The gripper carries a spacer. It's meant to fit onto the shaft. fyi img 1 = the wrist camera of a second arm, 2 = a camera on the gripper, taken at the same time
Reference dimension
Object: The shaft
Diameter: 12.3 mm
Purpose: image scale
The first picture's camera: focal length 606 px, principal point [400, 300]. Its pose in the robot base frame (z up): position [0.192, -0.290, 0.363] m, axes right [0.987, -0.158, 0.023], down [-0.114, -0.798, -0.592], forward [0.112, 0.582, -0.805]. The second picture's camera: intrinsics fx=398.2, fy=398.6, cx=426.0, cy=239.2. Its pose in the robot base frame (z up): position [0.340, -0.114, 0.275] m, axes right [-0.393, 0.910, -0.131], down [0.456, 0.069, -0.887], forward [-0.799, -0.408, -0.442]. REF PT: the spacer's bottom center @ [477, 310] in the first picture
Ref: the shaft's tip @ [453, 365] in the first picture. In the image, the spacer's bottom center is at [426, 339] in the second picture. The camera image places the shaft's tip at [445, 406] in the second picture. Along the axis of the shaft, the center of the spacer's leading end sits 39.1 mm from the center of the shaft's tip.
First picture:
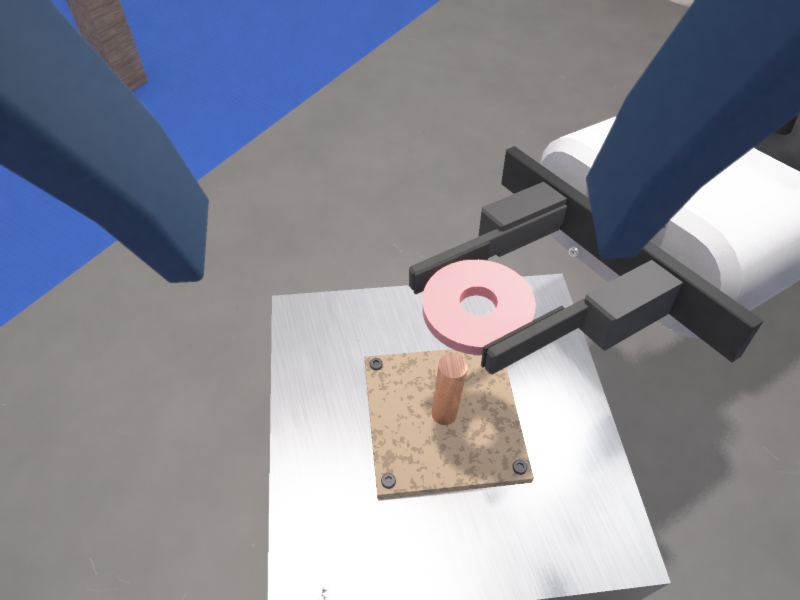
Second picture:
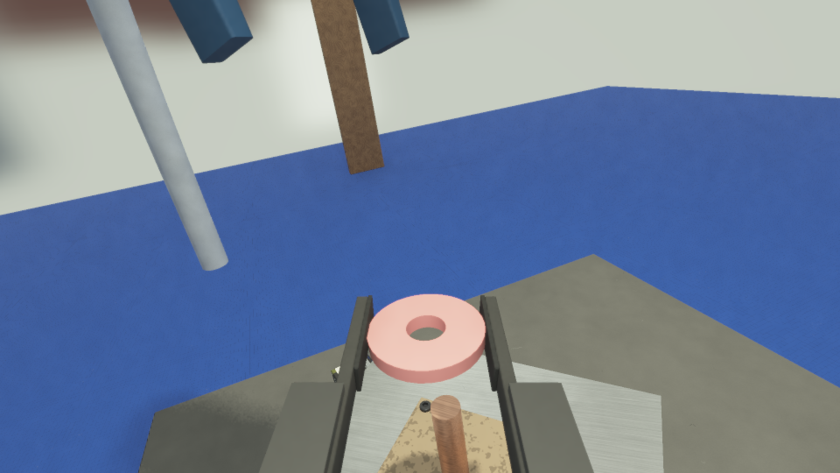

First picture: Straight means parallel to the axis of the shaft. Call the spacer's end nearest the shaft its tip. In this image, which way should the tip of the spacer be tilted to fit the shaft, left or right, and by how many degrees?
Left, 3 degrees
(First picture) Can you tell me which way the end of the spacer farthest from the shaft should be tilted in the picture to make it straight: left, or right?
Right
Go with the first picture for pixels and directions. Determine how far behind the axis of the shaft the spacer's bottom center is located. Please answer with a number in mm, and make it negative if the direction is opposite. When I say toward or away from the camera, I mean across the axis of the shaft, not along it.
1.7
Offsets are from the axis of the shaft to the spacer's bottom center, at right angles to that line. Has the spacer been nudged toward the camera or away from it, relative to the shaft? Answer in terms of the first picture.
Away from it
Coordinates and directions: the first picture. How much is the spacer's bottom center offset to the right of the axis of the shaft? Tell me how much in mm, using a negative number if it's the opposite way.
4.9
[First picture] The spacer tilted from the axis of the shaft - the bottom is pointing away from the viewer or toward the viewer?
toward
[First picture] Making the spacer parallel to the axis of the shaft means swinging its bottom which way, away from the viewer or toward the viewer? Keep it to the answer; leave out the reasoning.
away
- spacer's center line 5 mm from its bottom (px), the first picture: [478, 301]
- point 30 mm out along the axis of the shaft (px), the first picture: [460, 325]
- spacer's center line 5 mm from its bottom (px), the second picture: [426, 328]
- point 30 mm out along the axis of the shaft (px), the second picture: [436, 349]
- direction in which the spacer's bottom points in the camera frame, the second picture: [0.07, 0.90, 0.44]
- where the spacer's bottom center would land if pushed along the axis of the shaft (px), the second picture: [440, 417]
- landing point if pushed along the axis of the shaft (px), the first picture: [465, 364]
